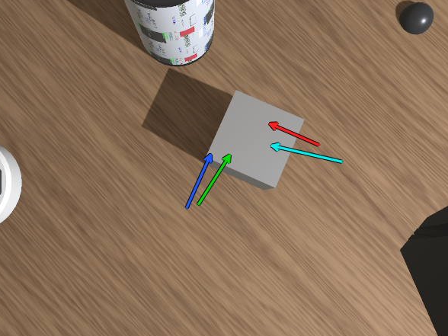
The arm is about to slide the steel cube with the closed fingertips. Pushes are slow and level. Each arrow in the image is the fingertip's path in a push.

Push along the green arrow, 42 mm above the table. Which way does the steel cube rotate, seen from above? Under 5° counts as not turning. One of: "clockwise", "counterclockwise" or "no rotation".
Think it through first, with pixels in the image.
The push goes from (198, 203) to (229, 155).
In the image, it goes mostly up.
The center of mass is at (251, 144).
The push's line passes left of the center of mass.
Pushing up, left of the center of mass, turns it clockwise.
Answer: clockwise
